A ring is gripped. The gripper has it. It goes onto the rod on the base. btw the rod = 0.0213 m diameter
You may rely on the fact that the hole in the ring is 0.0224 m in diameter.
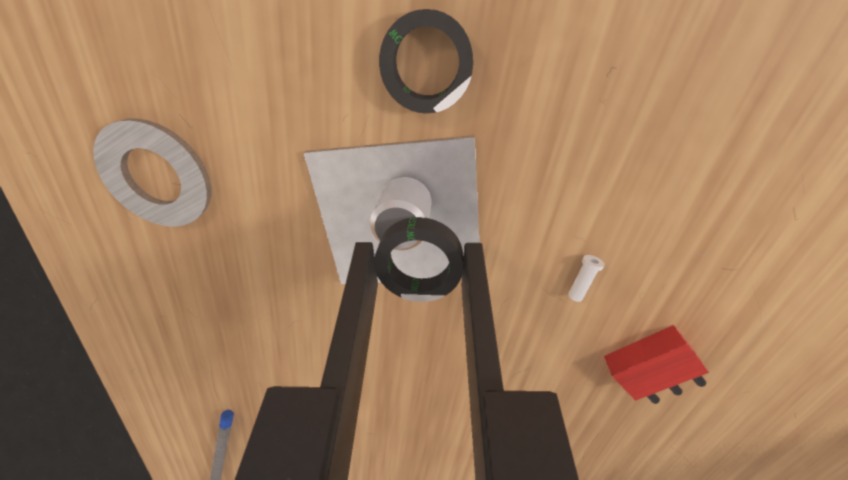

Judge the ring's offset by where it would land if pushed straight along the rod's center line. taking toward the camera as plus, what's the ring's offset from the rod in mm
-7.9 mm
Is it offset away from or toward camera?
Away
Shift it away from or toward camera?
Toward
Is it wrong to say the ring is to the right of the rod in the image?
No
